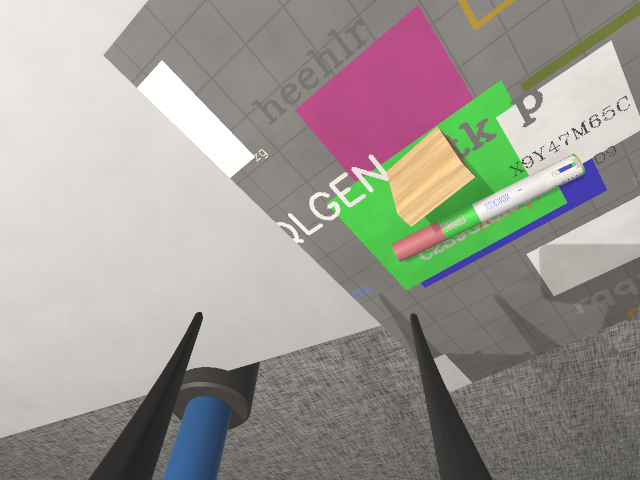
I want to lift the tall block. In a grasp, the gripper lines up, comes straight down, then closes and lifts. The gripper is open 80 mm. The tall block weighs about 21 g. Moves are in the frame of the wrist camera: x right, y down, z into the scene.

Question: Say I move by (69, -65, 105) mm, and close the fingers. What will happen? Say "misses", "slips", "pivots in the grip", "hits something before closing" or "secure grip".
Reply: secure grip

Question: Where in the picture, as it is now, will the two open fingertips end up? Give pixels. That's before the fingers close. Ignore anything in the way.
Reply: (356, 185) and (480, 184)

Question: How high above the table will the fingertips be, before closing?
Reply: 32 mm

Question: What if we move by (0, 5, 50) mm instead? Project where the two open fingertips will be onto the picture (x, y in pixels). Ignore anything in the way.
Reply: (231, 305) and (387, 306)

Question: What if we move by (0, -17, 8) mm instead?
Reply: (208, 269) and (405, 270)

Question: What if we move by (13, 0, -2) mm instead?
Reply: (235, 316) and (447, 317)

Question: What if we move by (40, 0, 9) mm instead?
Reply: (306, 310) and (503, 312)
